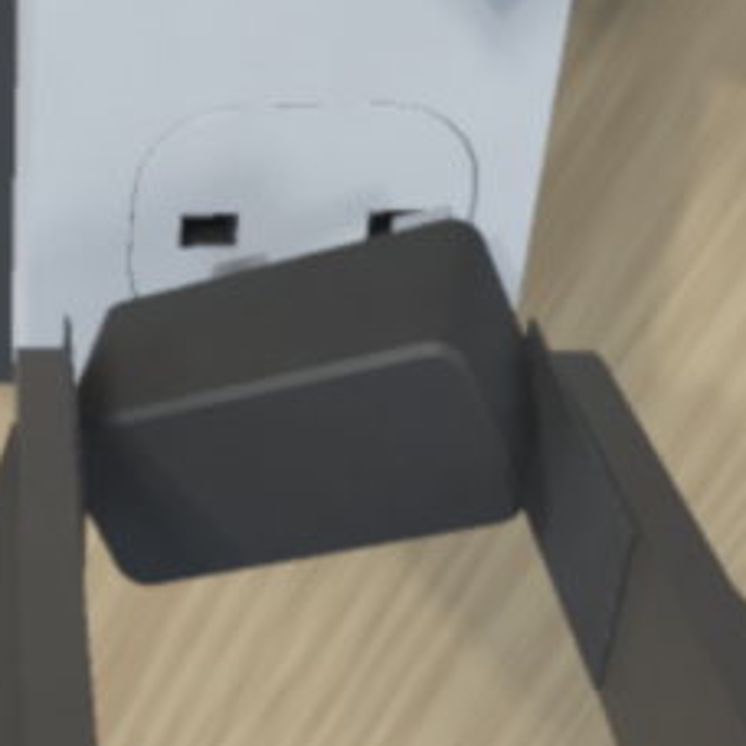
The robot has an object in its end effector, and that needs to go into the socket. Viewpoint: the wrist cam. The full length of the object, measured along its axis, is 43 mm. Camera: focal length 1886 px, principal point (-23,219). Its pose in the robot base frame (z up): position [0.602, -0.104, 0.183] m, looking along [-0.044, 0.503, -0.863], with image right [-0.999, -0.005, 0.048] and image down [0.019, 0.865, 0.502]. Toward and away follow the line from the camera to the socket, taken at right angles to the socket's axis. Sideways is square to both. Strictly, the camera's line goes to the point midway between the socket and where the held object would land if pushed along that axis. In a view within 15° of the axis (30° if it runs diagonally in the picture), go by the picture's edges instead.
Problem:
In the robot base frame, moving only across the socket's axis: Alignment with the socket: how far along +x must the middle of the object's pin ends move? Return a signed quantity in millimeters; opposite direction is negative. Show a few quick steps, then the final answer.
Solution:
Move right ≈ -2.7 mm, along [-0.92, -0.40, 0.00]
Move to the far side ≈ -0.4 mm, along [-0.40, 0.92, 0.00]
x: -2.7 × -0.92 + -0.4 × -0.4 = 2.6 mm
So: 2.6
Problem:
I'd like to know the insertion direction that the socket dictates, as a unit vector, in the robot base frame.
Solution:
[0.00, 0.00, -1.00]
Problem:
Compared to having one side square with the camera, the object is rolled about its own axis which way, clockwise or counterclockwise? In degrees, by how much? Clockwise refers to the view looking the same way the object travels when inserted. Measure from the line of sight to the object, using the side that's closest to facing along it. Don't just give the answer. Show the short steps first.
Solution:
Across its tip, its midline runs from (221,276) to (456,216)
Square to the camera, that would run from (213,218) to (459,277)
So it's rolled about 32° counterclockwise
So: 32° counterclockwise
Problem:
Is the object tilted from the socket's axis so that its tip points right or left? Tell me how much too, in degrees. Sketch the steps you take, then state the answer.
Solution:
Tip at (335,247)
30 mm back along its center line: (298,401)
If it were straight, that would be at (398,401)
The difference has a component of 93.3 px left
At about 10.05 px/mm, that's 93.3 / 10.05 = 9.3 mm
Its tail end leans asin(9.3 / 30) = 18° that way, so its tip points right
So: 18° right
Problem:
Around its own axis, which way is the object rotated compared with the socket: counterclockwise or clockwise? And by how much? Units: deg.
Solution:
27° counterclockwise
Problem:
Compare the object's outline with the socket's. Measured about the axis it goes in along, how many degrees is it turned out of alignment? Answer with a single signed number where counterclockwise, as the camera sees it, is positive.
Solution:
+27 degrees
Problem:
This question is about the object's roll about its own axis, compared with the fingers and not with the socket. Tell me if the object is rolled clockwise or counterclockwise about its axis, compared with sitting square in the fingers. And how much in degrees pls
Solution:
27° counterclockwise
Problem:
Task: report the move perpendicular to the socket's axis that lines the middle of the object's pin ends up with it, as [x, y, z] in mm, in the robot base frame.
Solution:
[2.6, 0.8, 0.0]
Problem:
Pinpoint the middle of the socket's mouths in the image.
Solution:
(302,228)
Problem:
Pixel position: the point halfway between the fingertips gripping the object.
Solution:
(291,389)
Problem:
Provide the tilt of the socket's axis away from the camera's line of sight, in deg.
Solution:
33
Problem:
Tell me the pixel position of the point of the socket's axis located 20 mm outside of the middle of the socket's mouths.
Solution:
(338,323)
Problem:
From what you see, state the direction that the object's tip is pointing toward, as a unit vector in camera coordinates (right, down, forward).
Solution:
[0.28, -0.50, 0.82]
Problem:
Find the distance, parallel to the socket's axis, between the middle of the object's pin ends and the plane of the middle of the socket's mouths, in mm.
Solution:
5.6 mm
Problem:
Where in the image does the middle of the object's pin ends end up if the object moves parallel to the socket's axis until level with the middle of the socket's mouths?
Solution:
(325,222)
